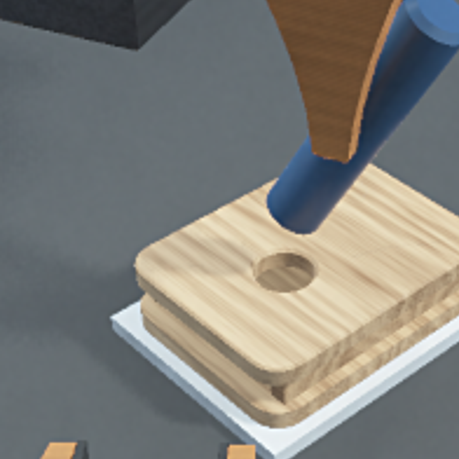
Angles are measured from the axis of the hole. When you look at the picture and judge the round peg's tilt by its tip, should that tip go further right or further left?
The tip should go further right.

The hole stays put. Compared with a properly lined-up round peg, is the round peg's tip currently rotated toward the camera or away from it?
The tip is rotated 13° away from the camera.

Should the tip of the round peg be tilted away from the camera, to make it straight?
No

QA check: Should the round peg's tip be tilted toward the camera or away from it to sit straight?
The tip should be tilted 13° toward the camera.

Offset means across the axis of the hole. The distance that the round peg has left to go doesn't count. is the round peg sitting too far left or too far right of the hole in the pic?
too far right

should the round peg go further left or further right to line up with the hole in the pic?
further left
